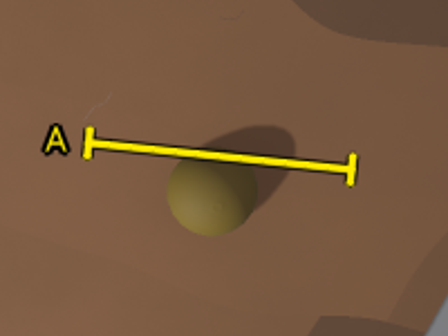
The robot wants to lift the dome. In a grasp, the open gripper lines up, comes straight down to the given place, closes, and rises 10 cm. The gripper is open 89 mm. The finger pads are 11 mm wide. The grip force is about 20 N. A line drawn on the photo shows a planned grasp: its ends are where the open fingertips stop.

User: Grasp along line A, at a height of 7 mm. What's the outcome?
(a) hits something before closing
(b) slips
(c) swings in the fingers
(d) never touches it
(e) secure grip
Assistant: b
